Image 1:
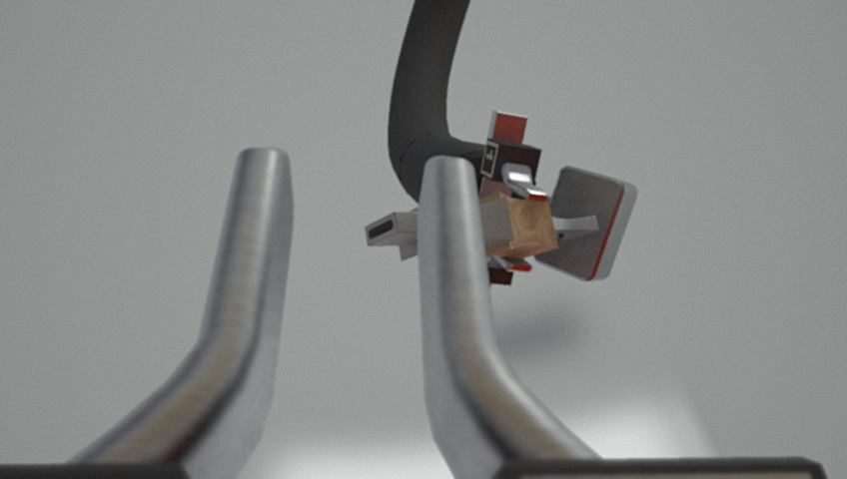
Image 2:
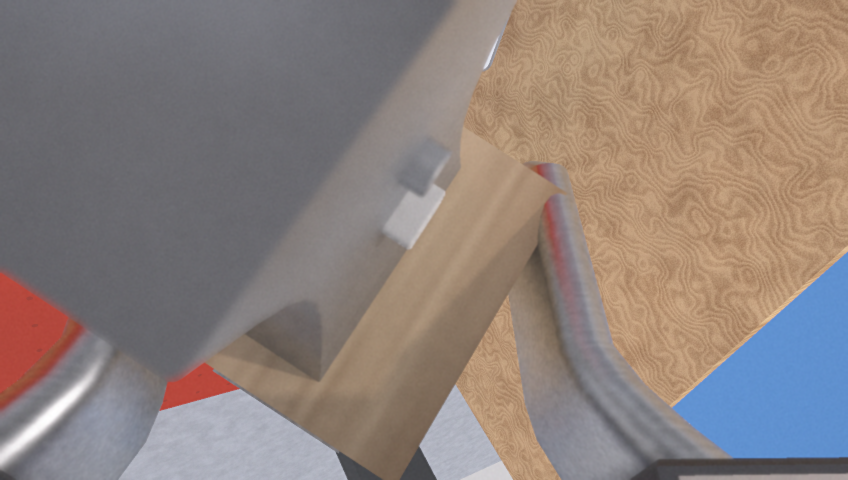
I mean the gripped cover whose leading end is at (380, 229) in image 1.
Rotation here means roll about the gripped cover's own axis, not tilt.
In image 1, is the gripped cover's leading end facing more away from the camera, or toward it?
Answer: Toward
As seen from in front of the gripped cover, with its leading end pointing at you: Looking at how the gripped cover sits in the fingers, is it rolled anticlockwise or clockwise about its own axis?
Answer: Anticlockwise
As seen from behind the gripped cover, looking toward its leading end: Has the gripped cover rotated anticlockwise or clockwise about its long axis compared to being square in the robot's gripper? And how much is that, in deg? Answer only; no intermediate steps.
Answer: Clockwise, 31.7°
